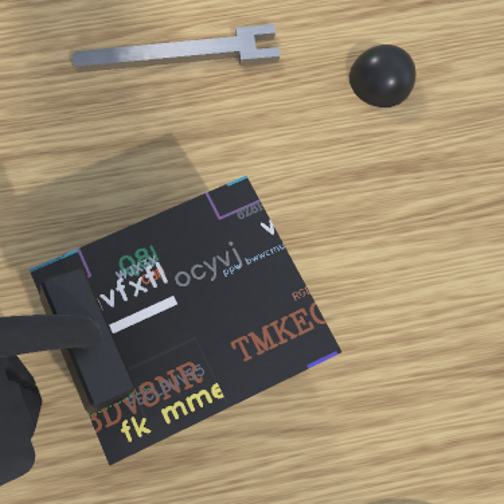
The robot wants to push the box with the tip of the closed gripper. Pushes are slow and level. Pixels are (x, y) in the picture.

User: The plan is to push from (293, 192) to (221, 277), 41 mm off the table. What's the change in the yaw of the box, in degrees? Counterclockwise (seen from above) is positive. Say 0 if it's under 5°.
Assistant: 0
